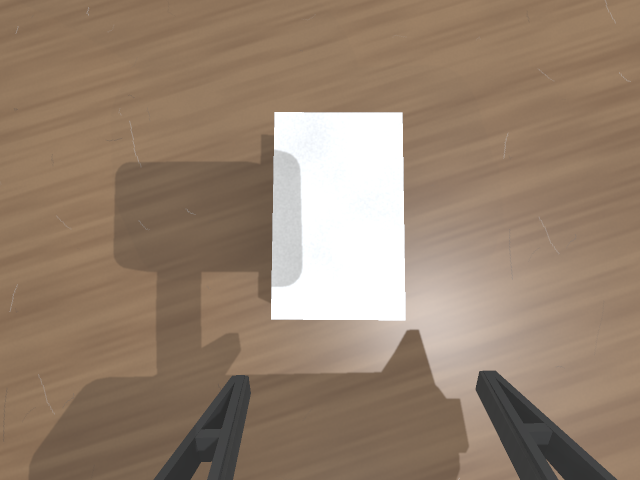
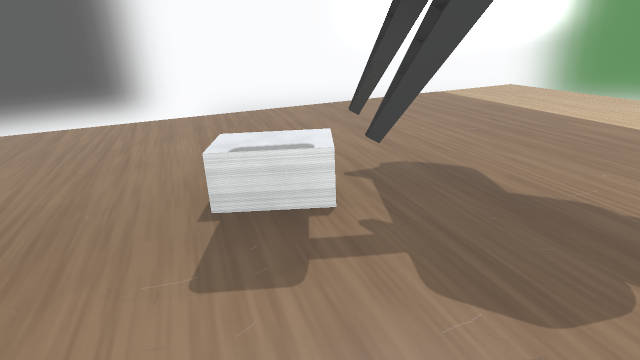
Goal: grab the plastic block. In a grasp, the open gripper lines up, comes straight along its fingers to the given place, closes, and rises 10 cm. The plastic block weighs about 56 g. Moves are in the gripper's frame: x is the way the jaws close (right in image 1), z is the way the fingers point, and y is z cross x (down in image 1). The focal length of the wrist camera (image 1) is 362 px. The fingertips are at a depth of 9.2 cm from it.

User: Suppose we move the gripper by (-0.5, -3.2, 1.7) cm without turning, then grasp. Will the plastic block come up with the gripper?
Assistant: No

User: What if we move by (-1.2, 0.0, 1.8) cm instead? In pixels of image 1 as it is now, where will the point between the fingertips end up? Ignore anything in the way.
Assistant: (315, 335)
